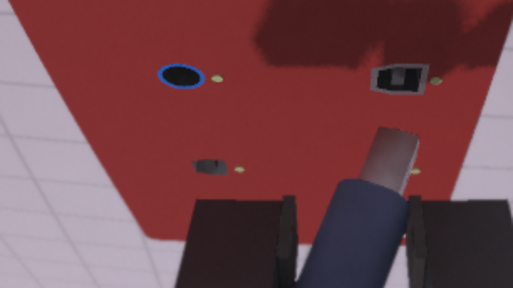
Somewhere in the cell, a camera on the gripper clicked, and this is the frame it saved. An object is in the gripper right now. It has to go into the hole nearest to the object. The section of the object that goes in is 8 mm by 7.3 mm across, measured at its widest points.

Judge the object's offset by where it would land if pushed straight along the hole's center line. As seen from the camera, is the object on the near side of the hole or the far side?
far
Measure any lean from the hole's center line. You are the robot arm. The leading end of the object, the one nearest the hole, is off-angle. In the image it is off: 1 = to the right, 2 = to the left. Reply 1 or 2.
1
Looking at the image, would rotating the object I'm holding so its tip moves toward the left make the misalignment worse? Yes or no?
No
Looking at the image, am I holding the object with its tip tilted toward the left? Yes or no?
No
